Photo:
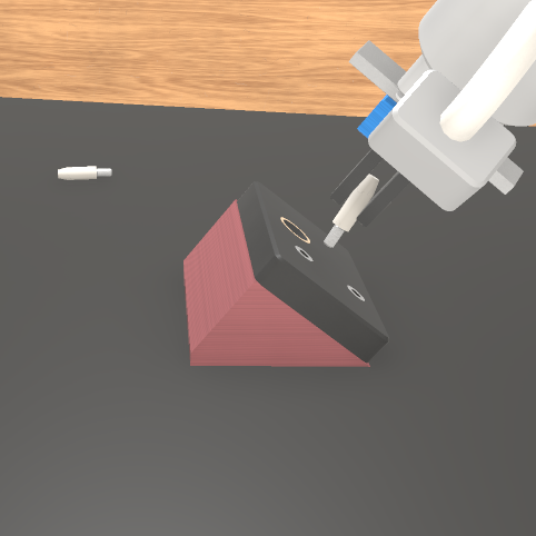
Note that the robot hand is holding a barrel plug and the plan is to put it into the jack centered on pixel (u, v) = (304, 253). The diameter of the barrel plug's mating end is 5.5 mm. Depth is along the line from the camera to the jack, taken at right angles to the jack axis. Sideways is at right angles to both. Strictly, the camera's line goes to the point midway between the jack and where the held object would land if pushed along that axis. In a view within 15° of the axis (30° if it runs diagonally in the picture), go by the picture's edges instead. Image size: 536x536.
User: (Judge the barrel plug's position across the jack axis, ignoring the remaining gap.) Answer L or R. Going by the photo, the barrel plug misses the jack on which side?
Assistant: R

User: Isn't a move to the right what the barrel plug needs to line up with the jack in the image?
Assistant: No

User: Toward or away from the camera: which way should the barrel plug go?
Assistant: Toward the camera

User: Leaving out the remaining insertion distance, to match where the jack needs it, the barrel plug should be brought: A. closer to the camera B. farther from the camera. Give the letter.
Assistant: A

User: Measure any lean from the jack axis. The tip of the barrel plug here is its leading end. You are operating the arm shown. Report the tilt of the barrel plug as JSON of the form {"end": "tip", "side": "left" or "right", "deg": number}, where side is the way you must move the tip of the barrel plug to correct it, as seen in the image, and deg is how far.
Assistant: {"end": "tip", "side": "left", "deg": 8}

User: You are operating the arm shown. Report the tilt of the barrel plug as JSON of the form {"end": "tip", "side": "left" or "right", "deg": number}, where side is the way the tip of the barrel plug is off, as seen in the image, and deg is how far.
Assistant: {"end": "tip", "side": "right", "deg": 8}

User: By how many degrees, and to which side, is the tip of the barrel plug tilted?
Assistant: 8° to the right
